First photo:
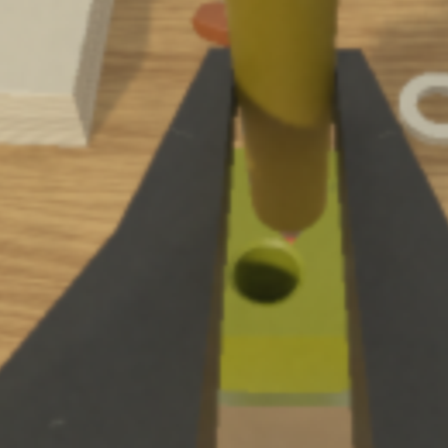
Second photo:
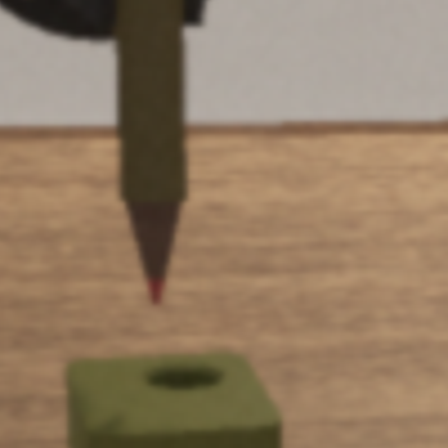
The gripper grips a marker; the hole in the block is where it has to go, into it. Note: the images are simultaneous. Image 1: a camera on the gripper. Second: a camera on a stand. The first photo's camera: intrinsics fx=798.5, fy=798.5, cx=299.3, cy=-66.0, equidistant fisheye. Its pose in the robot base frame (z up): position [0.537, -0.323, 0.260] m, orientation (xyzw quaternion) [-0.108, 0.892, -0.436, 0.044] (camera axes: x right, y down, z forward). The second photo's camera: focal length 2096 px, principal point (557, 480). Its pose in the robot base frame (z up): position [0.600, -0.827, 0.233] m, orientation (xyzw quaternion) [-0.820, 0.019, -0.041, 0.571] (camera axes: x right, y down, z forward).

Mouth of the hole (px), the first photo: (266, 271)
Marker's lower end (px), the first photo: (290, 239)
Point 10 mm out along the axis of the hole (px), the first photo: (265, 250)
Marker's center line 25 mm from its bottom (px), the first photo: (288, 190)
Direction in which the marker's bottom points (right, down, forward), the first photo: [0.00, 0.68, 0.74]
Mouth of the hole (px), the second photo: (183, 376)
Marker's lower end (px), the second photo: (156, 305)
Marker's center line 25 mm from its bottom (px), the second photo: (153, 182)
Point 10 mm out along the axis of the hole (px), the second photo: (182, 330)
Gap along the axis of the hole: 15.5 mm
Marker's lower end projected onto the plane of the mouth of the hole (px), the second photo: (157, 377)
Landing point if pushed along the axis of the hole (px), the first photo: (290, 273)
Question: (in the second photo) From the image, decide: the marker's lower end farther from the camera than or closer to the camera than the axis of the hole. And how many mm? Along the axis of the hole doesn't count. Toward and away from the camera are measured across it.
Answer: 0.2 mm closer
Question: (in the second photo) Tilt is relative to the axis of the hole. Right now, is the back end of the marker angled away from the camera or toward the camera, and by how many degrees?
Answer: Away from the camera, 9 degrees
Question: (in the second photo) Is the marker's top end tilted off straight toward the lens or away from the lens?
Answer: Away from the lens, 9 degrees.
